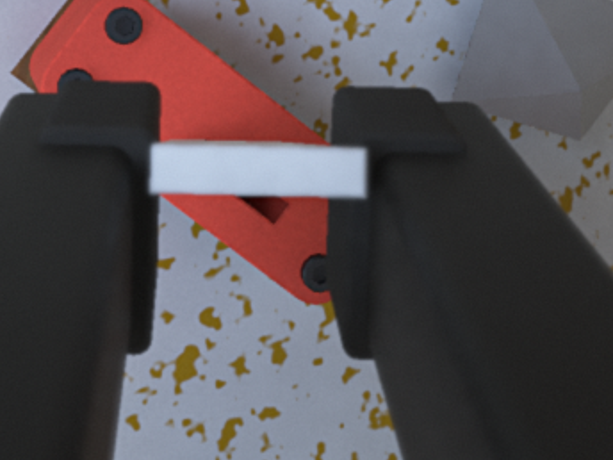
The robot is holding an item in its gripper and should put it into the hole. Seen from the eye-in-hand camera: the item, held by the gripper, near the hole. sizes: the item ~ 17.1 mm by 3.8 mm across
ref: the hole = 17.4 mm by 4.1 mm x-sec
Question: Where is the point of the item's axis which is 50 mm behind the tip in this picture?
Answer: [238, 159]

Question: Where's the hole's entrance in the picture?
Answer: [241, 183]

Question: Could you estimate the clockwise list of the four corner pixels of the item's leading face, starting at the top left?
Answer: [172, 139], [279, 142], [279, 166], [171, 163]

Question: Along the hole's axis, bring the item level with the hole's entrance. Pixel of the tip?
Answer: [220, 149]

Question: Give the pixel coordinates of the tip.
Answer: [225, 152]

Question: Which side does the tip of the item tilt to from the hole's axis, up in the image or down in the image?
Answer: down

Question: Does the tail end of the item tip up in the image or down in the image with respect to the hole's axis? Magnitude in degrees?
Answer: up, 8°

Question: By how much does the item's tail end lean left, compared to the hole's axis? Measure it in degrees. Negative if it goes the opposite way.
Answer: +11

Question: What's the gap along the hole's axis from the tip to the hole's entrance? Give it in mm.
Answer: 3.7 mm

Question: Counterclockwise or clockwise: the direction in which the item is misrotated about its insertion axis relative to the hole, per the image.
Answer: counterclockwise

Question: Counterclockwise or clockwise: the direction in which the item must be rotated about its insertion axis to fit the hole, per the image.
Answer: clockwise

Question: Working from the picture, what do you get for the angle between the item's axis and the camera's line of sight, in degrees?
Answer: 2°

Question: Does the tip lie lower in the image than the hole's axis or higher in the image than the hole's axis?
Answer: higher

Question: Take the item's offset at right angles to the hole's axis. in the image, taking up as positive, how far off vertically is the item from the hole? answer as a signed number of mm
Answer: +5.6 mm
